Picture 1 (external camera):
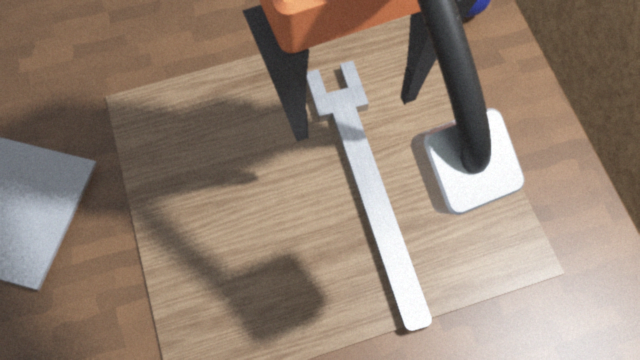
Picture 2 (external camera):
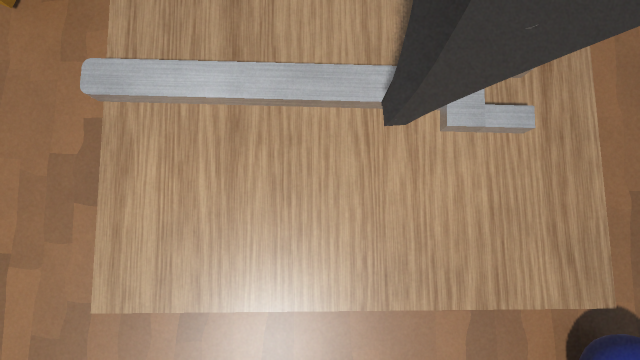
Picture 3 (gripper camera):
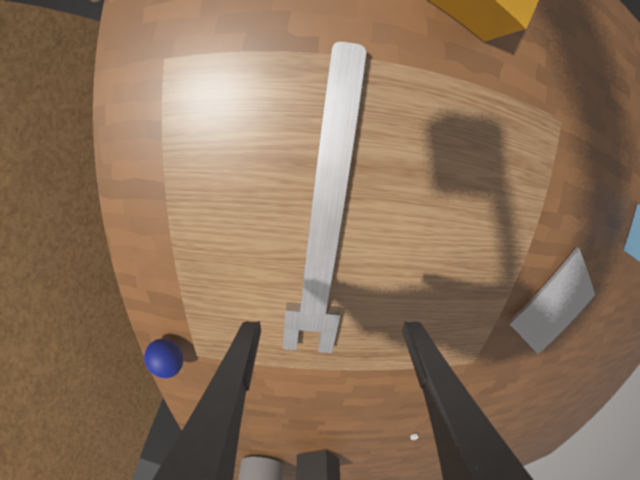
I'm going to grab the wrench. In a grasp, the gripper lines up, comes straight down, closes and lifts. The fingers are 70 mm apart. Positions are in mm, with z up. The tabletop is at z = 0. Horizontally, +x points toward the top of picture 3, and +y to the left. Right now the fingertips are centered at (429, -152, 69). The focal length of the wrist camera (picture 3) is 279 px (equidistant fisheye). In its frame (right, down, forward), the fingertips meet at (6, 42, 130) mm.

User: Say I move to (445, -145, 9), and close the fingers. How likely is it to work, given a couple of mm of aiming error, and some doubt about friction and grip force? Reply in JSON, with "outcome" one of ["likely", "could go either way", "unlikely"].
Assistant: {"outcome": "could go either way"}

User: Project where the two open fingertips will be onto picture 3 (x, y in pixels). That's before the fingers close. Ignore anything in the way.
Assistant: (262, 241) and (371, 243)
